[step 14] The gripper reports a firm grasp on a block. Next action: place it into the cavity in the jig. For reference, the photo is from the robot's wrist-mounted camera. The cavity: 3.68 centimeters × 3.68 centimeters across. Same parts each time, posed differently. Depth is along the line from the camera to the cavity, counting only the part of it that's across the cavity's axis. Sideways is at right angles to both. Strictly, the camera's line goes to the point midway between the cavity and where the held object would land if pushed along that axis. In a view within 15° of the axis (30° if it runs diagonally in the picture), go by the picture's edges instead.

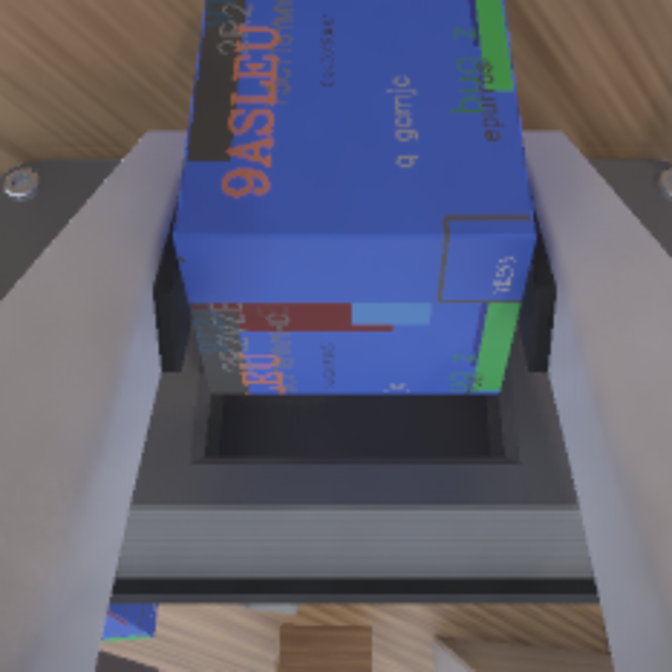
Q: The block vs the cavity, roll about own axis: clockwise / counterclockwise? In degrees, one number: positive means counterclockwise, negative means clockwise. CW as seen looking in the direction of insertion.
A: 0
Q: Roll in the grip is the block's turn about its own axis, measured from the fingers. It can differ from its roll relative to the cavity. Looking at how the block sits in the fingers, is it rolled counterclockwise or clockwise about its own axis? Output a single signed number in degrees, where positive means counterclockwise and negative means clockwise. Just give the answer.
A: 0
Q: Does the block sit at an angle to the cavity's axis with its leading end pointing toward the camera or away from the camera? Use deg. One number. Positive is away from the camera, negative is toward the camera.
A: 0
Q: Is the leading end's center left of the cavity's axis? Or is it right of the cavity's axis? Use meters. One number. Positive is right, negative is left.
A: 0.0000
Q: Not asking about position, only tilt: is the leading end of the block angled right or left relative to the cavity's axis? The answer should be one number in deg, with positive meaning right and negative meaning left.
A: 0
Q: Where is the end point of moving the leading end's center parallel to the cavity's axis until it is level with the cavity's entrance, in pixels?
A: (354, 315)

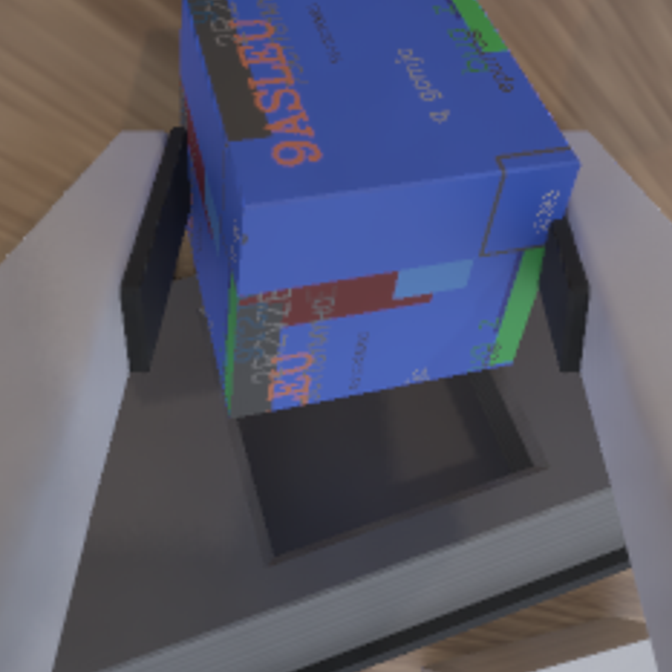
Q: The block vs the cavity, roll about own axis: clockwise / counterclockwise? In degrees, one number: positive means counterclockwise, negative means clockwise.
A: -2
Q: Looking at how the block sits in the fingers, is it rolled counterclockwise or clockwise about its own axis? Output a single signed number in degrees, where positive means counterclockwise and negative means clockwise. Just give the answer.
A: 17
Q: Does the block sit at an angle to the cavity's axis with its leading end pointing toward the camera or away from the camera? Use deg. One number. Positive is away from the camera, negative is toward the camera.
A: -6
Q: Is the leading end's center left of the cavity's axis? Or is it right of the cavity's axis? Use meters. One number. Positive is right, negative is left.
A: -0.0030
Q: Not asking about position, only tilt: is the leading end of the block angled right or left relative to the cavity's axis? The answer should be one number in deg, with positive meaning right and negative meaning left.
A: -8
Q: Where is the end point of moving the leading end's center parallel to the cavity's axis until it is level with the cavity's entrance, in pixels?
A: (342, 391)

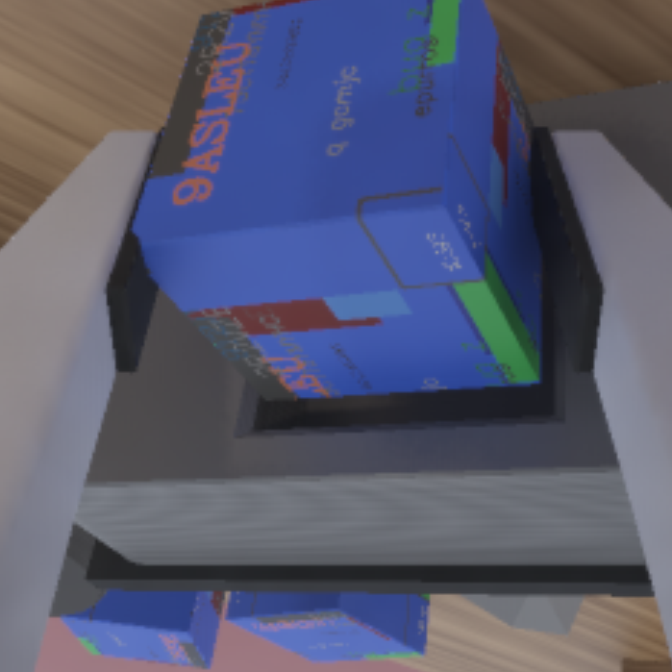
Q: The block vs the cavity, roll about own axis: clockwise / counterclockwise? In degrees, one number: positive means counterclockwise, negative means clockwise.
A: 0
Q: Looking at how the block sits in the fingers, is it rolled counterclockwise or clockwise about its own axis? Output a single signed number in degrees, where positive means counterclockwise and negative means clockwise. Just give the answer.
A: -8
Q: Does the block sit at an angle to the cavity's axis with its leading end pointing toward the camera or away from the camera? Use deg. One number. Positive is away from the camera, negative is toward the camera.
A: 0
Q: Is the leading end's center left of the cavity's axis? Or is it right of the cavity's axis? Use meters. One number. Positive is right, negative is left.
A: 0.0010
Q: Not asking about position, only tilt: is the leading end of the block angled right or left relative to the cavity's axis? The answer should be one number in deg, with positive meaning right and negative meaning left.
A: 0
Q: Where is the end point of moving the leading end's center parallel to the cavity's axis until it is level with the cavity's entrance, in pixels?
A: (415, 277)
